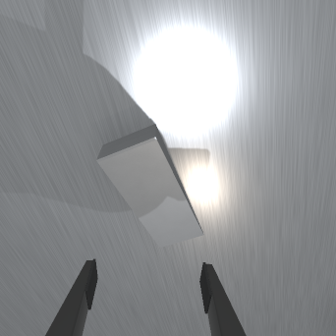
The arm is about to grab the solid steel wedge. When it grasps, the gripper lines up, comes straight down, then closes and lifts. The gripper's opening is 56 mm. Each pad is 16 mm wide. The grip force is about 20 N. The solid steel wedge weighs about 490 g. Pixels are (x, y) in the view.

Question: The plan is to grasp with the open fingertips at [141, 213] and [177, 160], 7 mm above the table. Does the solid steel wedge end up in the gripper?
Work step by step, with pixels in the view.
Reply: Way in: a finger hits the solid steel wedge at [137, 215].
Answer: No
